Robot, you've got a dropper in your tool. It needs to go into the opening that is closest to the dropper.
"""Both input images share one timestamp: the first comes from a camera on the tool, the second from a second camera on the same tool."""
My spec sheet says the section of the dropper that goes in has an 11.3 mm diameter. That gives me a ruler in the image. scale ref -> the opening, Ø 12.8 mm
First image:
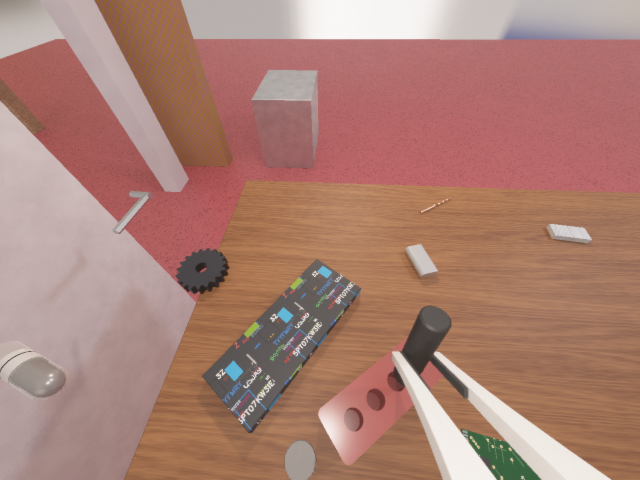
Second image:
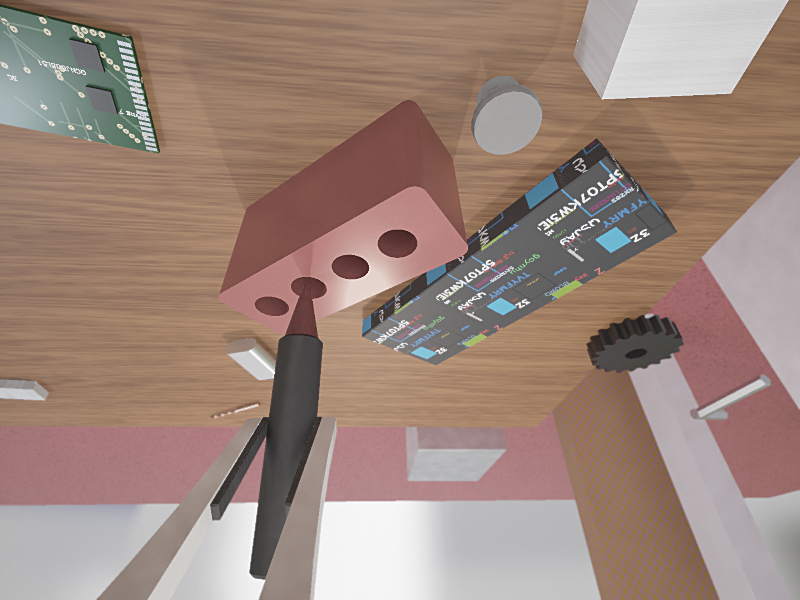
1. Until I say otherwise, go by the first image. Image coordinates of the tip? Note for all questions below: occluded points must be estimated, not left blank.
(397, 387)
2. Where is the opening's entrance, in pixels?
(396, 381)
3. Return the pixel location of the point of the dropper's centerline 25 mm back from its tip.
(406, 371)
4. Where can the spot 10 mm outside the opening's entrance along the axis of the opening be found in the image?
(399, 378)
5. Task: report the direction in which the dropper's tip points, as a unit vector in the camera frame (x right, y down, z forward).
[0.00, 0.77, 0.64]
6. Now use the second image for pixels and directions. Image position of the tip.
(307, 284)
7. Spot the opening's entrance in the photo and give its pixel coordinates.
(308, 288)
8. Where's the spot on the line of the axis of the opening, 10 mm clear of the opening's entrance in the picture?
(305, 310)
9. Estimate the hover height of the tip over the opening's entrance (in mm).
2
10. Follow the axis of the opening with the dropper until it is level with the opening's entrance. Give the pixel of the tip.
(307, 281)
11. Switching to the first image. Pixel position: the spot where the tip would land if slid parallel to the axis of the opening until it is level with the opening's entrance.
(397, 387)
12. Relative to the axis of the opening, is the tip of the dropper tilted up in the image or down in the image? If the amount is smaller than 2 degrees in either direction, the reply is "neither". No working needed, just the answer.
down
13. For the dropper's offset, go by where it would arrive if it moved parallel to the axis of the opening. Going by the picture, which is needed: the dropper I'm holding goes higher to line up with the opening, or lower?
higher
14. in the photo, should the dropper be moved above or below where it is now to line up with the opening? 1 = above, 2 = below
1
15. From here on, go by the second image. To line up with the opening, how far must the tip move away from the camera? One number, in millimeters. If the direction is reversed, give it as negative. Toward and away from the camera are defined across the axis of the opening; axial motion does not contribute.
+4
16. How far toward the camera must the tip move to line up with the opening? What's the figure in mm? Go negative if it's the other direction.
-4
